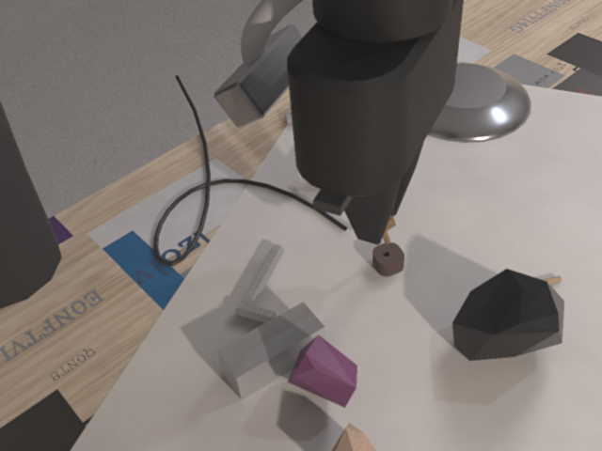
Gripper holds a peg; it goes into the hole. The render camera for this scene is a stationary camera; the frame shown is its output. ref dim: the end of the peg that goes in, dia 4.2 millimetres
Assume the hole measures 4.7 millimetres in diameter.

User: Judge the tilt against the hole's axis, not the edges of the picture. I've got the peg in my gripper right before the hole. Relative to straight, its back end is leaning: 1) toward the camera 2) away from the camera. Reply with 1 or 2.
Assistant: 1

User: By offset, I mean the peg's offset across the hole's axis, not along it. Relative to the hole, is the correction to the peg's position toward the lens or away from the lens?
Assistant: Toward the lens

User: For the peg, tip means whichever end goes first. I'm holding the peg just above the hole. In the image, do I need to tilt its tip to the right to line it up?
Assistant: No
